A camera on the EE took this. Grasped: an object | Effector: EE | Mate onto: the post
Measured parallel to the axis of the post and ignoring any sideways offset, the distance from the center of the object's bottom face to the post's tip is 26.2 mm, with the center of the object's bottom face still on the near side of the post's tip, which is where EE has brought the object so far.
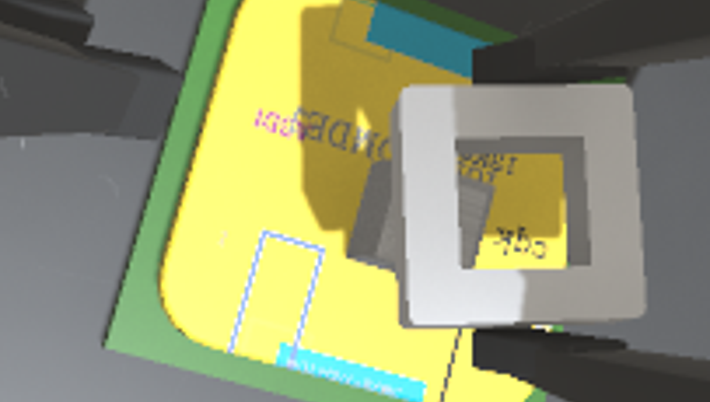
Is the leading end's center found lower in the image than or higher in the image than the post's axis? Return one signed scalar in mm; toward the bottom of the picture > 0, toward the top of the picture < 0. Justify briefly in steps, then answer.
Leading end at (504, 215), post at (440, 220)
Gap along the axis ≈ 26.2 mm
Pushed straight on, it lands at (442, 221)
Its miss has a component of 0.9 px toward the bottom of the picture
Scale that way ≈ 5.68 px/mm
Offset = 0.9 / 5.68 = 0.2 mm
So: 0.2
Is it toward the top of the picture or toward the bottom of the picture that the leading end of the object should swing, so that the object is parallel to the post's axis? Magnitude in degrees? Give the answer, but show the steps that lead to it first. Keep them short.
Leading end at (504, 215)
10 mm back along its center line: (516, 206)
If it were straight, that would be at (531, 212)
The difference has a component of 7.5 px toward the top of the picture
At about 6.57 px/mm, that's 7.5 / 6.57 = 1.1 mm
Its back end leans asin(1.1 / 10) = 6° that way, so its leading end points toward the bottom of the picture
So: 6° up
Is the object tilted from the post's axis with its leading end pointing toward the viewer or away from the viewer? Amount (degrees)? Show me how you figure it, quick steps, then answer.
Leading end at (504, 215)
10 mm back along its center line: (516, 206)
If it were straight, that would be at (531, 212)
The difference has a component of 13.4 px toward the viewer
At about 5.95 px/mm, that's 13.4 / 5.95 = 2.3 mm
Its back end leans asin(2.3 / 10) = 13° that way, so its leading end points away from the viewer
So: 13° away
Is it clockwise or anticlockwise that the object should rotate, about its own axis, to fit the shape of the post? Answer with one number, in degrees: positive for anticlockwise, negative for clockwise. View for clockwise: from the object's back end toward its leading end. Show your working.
Across its leading end, its midline runs from (499, 105) to (510, 327)
Matched to the post, that would run from (531, 109) to (477, 323)
So it's rolled about 17° anticlockwise
So: -17
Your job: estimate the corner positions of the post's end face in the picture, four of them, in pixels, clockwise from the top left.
(414, 168), (487, 193), (467, 272), (392, 248)
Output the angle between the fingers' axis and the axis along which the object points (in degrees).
22
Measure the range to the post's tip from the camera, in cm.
24.9 cm
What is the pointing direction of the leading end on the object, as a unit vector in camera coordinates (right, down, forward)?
[-0.14, 0.14, 0.98]
